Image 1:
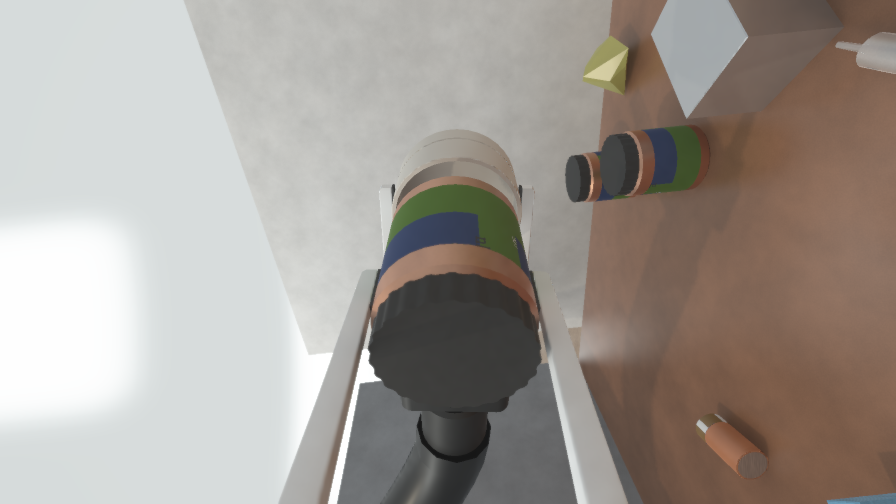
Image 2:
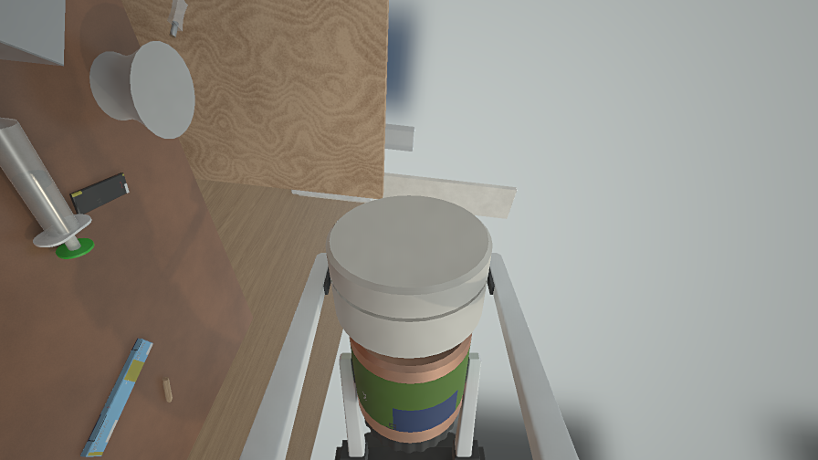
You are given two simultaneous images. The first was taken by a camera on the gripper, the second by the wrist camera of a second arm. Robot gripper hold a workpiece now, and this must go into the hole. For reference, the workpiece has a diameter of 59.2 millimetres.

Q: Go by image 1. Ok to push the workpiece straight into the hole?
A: Not yet. Shift the workpiece 0.07 cm right and 0.15 cm away from the camera. Then push it straight in.

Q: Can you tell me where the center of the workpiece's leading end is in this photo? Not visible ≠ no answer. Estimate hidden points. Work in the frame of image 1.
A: [455, 230]

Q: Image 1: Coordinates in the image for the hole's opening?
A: [456, 217]

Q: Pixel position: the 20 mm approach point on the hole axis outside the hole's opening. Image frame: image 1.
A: [456, 241]

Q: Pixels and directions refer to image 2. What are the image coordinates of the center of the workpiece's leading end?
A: [410, 315]

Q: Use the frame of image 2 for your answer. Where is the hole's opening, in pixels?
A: [408, 296]

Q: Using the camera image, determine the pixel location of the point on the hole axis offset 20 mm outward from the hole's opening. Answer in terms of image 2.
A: [408, 326]

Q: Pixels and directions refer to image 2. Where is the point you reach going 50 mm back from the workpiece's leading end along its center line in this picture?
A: [410, 378]

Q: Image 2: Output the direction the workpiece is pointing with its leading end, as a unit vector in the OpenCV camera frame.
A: [0.00, -0.83, -0.56]

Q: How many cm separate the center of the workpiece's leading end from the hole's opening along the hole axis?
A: 1.37 cm

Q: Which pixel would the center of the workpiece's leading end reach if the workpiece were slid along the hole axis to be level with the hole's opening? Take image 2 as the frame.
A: [410, 294]

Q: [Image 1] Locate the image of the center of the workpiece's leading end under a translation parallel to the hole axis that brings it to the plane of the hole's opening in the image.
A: [455, 214]

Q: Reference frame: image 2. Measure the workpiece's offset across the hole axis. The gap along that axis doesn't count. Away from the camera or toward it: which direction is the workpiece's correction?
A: Toward the camera.

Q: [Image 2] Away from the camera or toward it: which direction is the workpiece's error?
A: Away from the camera.

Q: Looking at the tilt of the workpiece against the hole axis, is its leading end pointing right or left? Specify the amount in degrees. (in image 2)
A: 0°
